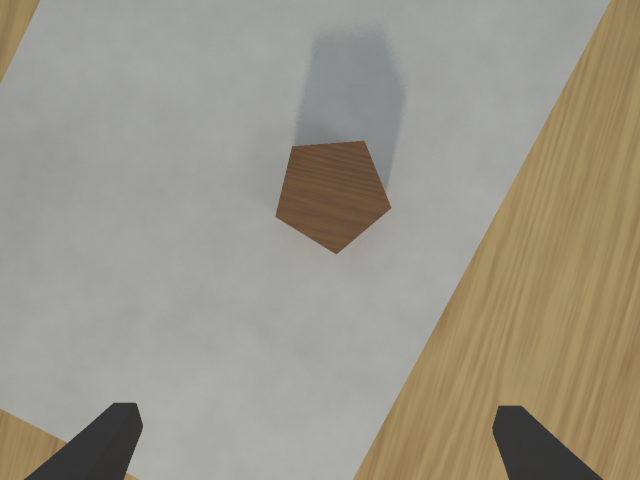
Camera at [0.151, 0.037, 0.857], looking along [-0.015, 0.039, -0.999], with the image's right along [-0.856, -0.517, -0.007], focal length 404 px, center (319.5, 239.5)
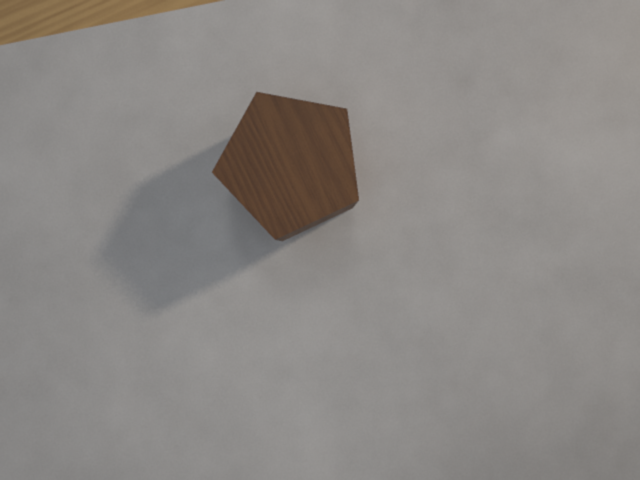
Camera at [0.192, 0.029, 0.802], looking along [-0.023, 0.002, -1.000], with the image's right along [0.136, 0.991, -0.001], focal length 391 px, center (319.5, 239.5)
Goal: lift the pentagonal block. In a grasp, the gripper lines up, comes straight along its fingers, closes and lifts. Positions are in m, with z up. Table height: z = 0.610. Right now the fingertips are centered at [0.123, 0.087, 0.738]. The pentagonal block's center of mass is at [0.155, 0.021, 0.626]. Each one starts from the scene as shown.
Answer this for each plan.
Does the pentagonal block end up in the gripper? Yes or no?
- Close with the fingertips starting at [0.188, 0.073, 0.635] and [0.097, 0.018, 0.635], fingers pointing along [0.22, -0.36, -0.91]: No
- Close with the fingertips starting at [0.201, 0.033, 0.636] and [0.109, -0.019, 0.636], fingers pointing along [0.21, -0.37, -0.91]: Yes
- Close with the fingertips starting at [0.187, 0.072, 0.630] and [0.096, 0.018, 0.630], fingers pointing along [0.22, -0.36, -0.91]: No
